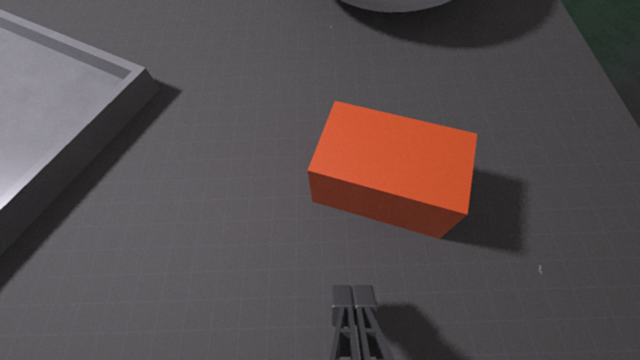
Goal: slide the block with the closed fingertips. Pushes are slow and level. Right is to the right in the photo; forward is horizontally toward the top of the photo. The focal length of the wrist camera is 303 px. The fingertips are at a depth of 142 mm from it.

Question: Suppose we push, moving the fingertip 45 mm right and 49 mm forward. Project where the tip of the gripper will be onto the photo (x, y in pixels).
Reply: [431, 197]

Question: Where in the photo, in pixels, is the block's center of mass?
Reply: [387, 170]

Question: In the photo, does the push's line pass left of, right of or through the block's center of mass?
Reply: Right of it

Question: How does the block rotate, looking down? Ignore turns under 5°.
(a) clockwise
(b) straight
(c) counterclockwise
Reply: c

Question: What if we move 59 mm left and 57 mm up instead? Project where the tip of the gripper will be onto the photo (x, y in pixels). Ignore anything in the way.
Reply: [171, 274]

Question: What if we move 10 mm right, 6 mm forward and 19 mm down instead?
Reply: [368, 287]
